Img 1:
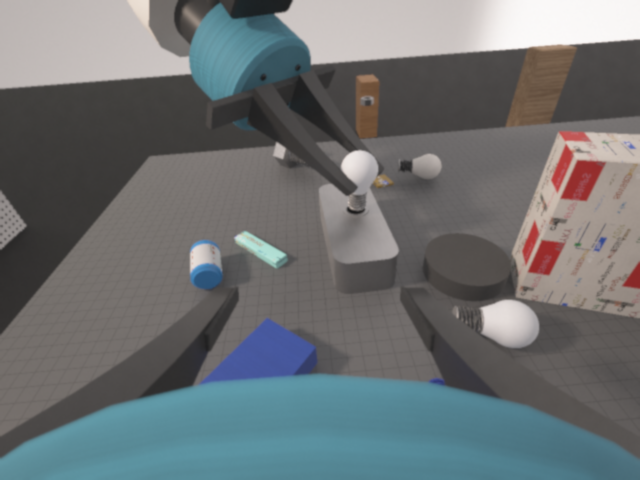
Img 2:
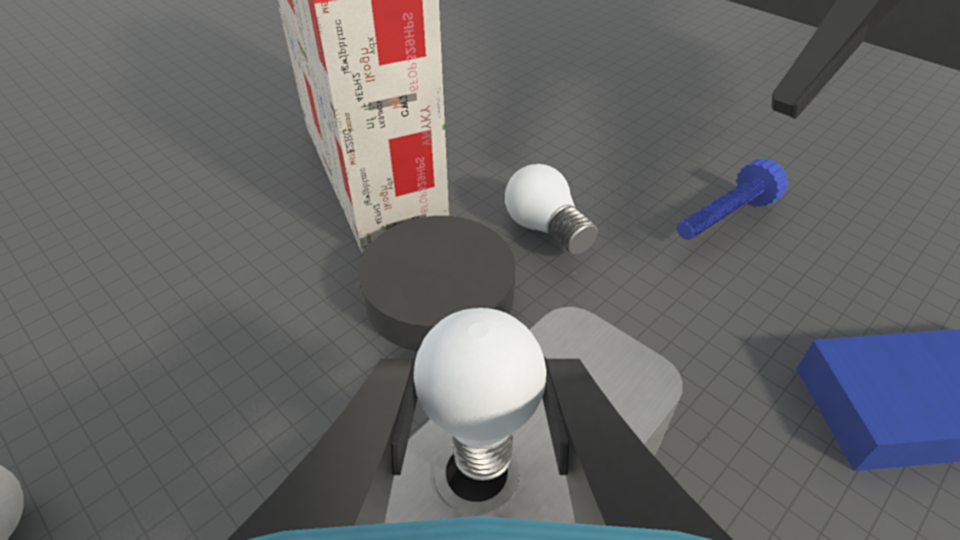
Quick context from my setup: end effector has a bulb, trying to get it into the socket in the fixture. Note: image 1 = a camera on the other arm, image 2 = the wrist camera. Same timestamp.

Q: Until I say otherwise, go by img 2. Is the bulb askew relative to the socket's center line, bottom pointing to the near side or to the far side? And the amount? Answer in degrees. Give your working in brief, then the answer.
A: Bottom at x=483, y=453
30 mm back along its center line: x=480, y=373
If it were straight, that would be at x=483, y=378
The difference has a component of 4.8 px to the far side
At about 4.22 px/mm, that's 4.8 / 4.22 = 1.1 mm
Its top leans asin(1.1 / 30) = 2° that way, so its bottom points to the near side
Answer: 2 degrees to the near side
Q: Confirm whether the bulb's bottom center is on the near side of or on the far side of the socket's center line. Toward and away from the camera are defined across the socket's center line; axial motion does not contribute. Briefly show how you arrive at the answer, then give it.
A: Img 2: bottom at x=483, y=453, socket at x=476, y=471
Img 1: bottom at x=356, y=205, socket at x=355, y=209
Let g be the gap along the axis, d the offset away from img 2's camera, and s the offset to the right in img 2
s ≈ 1.5 mm
In img 2 it looks 3.9 mm out along the axis: 0.45 g + 0.89 d - 0.01 s = 3.9
In img 1 it looks 2.5 mm out along the axis: 0.84 g - 0.32 d - 0.44 s = 2.5
Solving: g = 4.6 mm, d = 2.1 mm
Answer: Far side
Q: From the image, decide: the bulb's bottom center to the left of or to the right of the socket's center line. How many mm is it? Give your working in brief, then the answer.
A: Bottom at x=483, y=453, socket at x=476, y=471
Gap along the axis ≈ 4.5 mm
Pushed straight in, it lands at x=483, y=462
Its miss has a component of 6.3 px right
Scale that way ≈ 4.24 px/mm
Offset = 6.3 / 4.24 = 1.5 mm
Answer: 1.5 mm right
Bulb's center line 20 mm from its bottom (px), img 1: x=358, y=182
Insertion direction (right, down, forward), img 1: [0.06, 0.79, 0.61]
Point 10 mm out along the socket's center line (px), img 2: x=476, y=450
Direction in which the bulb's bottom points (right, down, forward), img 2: [0.02, 0.73, 0.68]
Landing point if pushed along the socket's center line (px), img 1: x=356, y=210
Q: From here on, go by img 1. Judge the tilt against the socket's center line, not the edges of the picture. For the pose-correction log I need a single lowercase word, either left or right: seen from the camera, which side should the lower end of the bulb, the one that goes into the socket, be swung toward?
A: right
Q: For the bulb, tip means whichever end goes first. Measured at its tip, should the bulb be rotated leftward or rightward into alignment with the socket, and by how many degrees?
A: Rightward, 3°
